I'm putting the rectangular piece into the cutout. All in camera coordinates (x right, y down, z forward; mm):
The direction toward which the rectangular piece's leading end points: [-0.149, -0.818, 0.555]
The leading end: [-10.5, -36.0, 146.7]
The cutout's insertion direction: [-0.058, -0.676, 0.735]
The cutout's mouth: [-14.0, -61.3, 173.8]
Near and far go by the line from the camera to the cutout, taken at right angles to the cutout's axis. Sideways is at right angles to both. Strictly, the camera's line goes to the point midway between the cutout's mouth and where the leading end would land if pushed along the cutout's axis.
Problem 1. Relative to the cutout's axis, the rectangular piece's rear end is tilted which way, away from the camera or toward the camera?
away
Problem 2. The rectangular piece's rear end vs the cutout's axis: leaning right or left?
right
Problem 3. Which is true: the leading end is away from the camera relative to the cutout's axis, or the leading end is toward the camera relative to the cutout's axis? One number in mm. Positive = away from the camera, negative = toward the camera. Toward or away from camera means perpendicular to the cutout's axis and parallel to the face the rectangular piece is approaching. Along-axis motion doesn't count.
0
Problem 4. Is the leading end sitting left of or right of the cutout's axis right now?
right
